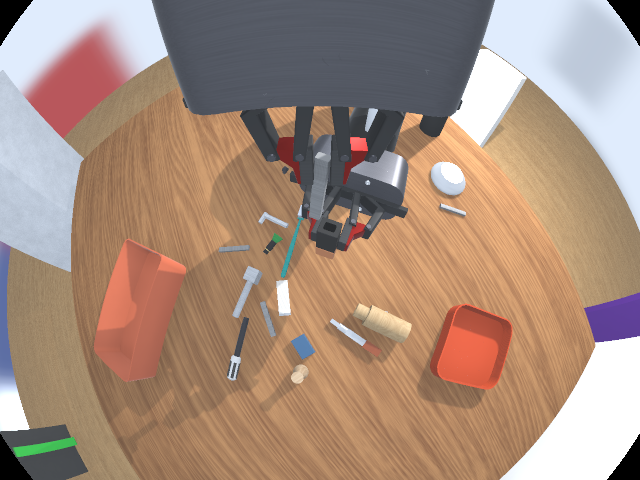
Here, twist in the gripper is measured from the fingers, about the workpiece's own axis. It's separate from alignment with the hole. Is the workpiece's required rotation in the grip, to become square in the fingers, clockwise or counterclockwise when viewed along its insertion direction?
Counterclockwise

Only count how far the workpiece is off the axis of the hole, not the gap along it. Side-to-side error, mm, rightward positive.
-12.3 mm

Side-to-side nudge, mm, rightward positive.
12.3 mm

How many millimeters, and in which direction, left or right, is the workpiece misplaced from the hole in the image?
12.3 mm, left

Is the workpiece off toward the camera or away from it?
away

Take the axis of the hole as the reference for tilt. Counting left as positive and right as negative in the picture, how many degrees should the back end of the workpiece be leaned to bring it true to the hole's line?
3°
